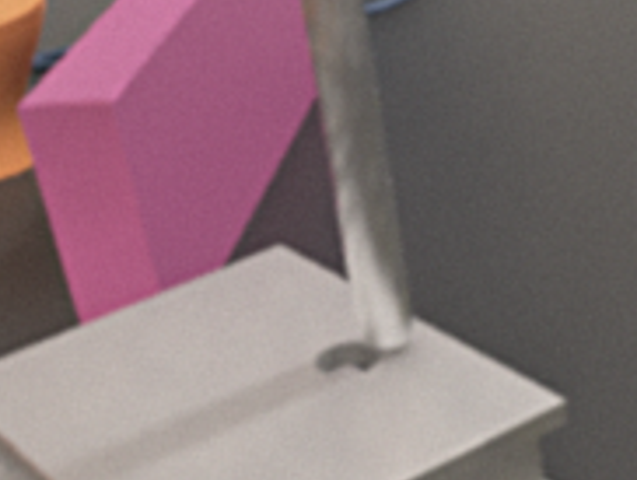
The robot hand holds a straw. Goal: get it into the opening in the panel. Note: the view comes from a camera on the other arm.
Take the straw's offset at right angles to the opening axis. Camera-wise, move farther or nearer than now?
Nearer

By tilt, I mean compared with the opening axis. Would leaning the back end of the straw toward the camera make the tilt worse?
No

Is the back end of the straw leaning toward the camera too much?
No

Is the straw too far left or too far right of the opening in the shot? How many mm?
Right, 6 mm
